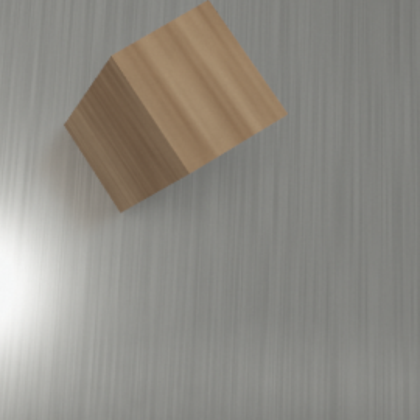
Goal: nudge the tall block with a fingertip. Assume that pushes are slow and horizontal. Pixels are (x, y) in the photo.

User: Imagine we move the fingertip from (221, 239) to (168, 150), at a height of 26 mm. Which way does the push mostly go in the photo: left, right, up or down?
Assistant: up

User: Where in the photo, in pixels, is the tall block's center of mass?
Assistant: (158, 120)

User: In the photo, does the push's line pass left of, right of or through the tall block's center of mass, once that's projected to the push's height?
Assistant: Through it

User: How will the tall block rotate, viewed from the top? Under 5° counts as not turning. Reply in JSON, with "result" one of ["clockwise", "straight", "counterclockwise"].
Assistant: {"result": "straight"}
